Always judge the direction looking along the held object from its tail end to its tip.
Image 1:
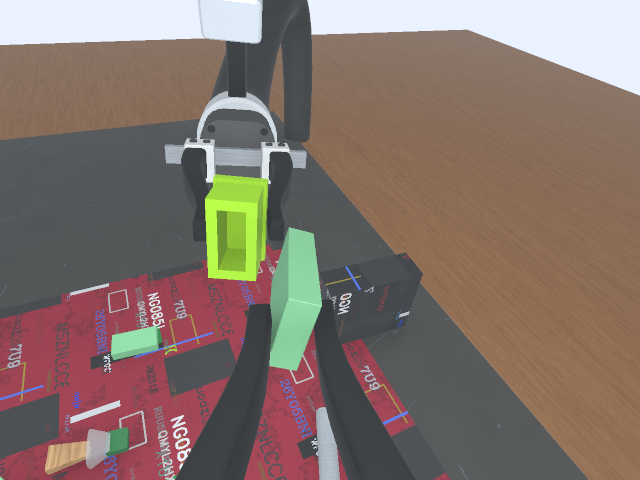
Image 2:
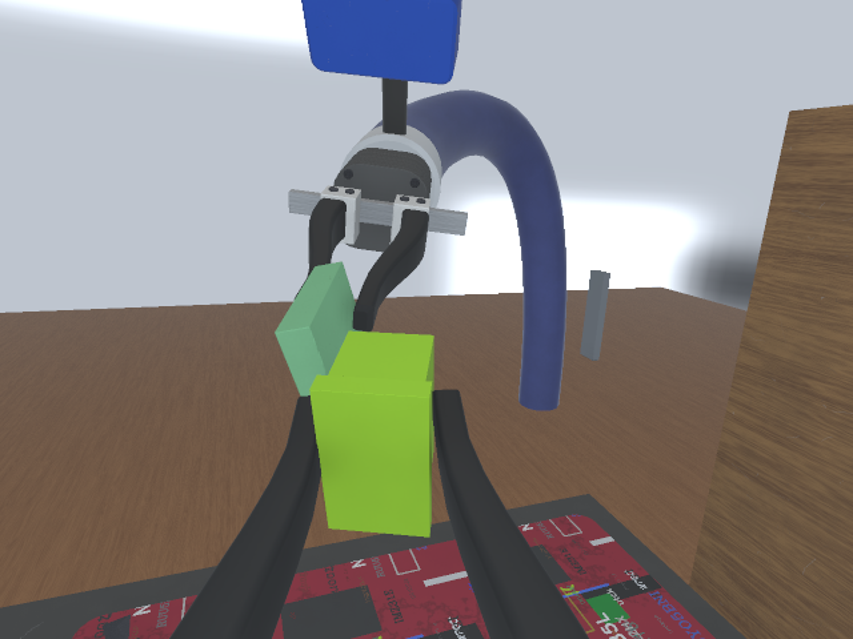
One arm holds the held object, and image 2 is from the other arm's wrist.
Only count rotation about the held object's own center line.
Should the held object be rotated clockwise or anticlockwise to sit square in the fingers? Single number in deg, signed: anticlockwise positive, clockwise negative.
19.3
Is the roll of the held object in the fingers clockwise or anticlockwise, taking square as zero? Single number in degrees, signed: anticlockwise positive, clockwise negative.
-19.3
